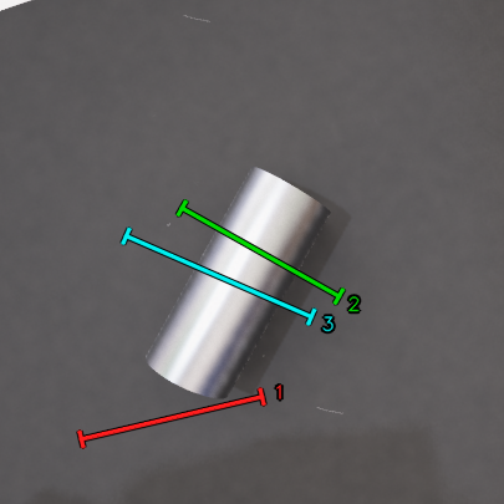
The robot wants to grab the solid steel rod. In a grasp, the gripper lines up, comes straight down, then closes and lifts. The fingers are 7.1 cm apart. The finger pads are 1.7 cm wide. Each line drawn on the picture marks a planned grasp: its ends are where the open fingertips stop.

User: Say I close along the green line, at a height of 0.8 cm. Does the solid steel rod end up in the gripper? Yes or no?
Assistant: Yes
